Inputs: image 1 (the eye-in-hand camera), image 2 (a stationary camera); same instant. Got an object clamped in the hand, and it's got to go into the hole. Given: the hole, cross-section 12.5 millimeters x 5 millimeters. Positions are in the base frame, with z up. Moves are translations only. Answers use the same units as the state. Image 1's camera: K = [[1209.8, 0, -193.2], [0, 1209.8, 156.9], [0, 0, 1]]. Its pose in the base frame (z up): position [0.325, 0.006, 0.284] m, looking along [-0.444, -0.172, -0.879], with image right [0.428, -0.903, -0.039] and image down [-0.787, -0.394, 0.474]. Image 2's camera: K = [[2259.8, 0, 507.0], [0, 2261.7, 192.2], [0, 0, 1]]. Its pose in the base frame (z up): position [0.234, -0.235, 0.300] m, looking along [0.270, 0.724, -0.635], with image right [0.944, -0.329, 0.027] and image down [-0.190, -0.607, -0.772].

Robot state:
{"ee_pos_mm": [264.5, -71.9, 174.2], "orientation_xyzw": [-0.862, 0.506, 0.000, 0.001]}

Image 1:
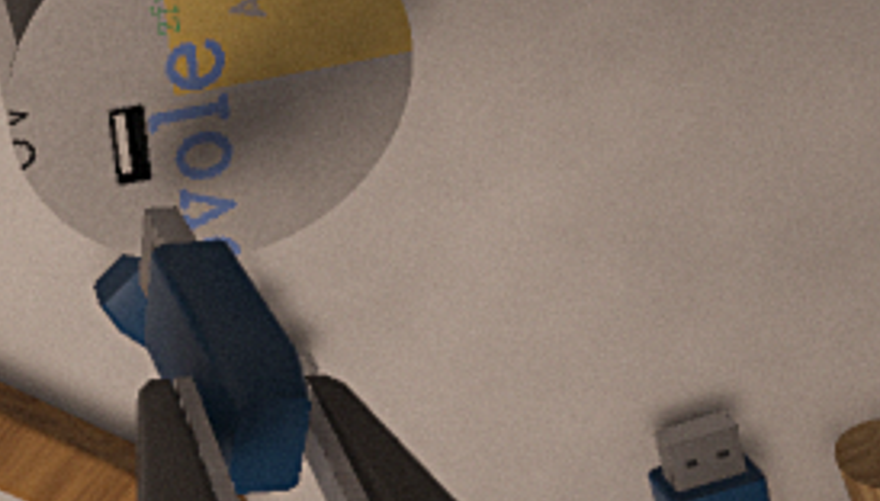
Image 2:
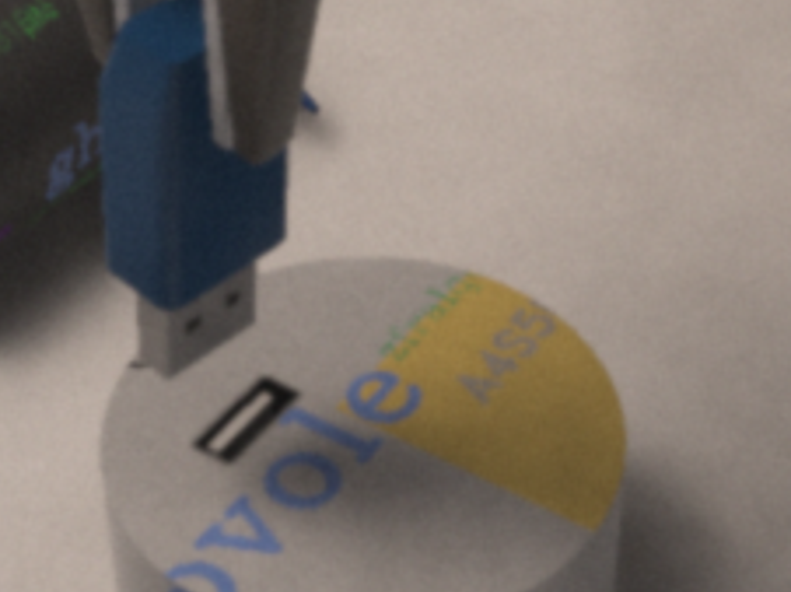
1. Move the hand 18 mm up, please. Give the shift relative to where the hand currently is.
[0.0, 0.0, 18.0]
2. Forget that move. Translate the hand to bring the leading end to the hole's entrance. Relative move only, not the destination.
[5.3, 3.9, -16.4]
